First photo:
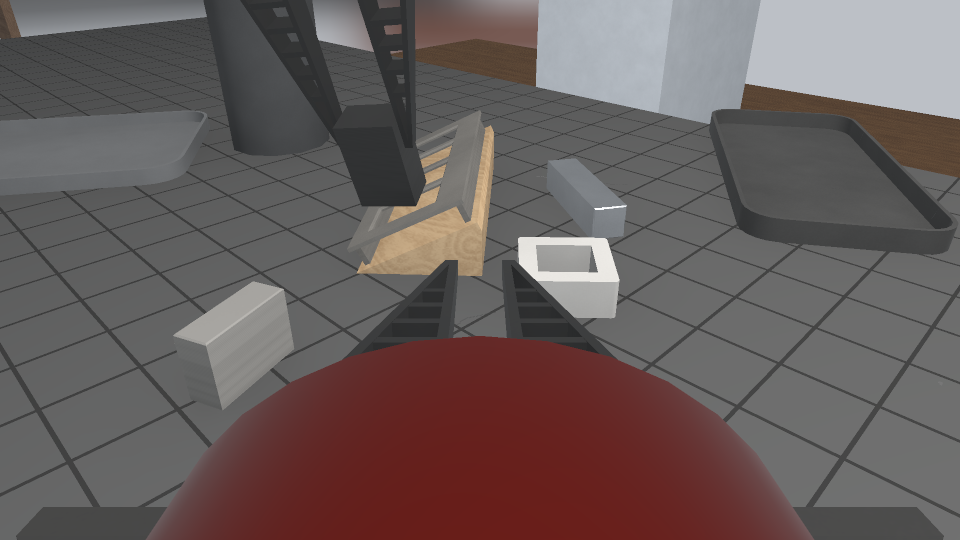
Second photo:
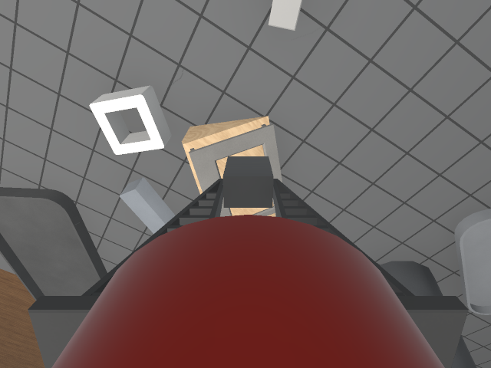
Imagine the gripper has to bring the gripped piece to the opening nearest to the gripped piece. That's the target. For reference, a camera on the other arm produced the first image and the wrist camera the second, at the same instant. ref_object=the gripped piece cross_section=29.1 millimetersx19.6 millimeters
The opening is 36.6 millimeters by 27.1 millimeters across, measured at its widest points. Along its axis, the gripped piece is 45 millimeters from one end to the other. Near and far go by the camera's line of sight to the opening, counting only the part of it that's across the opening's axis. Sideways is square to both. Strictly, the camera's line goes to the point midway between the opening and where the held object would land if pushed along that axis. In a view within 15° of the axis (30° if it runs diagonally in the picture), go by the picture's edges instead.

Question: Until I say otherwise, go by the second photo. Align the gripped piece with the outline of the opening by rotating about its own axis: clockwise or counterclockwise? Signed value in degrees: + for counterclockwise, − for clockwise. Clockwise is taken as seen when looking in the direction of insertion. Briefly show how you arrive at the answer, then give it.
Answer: Across its tip, its midline runs from [228, 169] to [268, 169]
Matched to the opening, that would run from [228, 174] to [267, 165]
So it's rolled about 14° clockwise
=> 14
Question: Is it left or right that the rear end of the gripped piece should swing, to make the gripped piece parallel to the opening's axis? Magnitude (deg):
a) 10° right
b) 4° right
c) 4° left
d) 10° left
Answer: a
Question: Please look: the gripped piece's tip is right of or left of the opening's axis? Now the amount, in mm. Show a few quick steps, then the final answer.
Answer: Tip at [248, 169], opening at [243, 168]
Gap along the axis ≈ 9.0 mm
Pushed straight in, it lands at [244, 164]
Its miss has a component of 2.8 px right
Scale that way ≈ 1.33 px/mm
Offset = 2.8 / 1.33 = 2.1 mm
=> 2.1 mm right
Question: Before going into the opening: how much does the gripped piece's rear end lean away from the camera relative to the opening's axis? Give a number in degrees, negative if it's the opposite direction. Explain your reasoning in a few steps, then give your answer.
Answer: Tip at [248, 169]
30 mm back along its center line: [248, 183]
If it were straight, that would be at [263, 190]
The difference has a component of 12.8 px towards the camera
At about 1.24 px/mm, that's 12.8 / 1.24 = 10.3 mm
Its rear end leans asin(10.3 / 30) = 20° that way, so its tip points away from the camera
=> -20
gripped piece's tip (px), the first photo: [394, 193]
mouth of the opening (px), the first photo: [405, 205]
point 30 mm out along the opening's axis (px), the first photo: [376, 154]
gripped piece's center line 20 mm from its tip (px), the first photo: [383, 161]
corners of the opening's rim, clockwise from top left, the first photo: [380, 208], [439, 181], [434, 201], [370, 229]
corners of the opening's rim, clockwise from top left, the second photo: [216, 161], [263, 145], [268, 175], [225, 191]
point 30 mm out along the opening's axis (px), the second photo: [258, 188]
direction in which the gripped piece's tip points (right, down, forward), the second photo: [0.00, -0.33, 0.94]
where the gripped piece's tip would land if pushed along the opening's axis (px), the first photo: [403, 208]
